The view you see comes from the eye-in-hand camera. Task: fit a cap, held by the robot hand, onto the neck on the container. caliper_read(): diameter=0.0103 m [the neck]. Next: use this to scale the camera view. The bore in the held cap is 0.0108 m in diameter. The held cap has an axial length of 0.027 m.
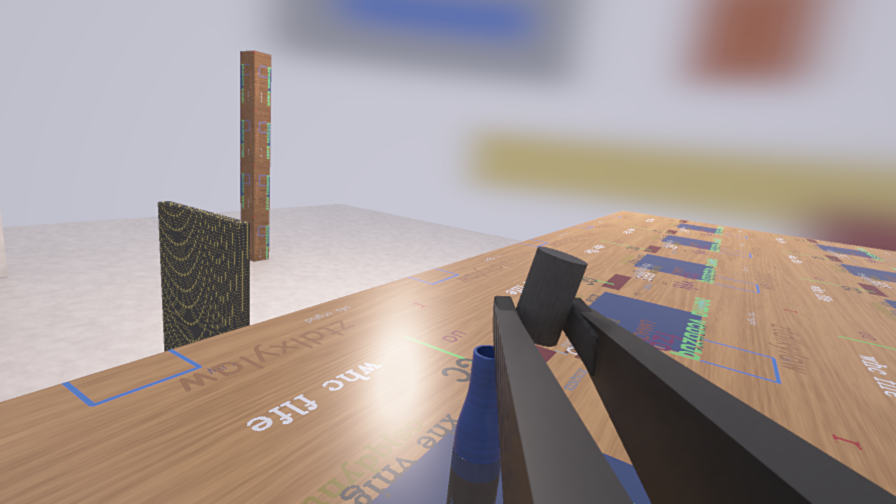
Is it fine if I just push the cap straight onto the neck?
Not yet. Swing the cap's back end 11° left and 3° toward the camera, pivoting on its bottom. Move the cap 12.1 mm left and 12.3 mm toward the camera. Then slide it straight on.
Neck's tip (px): (490, 351)
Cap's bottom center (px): (533, 334)
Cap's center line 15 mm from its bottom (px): (549, 291)
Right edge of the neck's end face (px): (507, 354)
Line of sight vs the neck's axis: 65°
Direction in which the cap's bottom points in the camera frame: [-0.29, 0.93, 0.21]
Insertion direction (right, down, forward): [-0.10, 0.97, 0.22]
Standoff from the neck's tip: 2.8 mm
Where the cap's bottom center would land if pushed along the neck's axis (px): (532, 342)
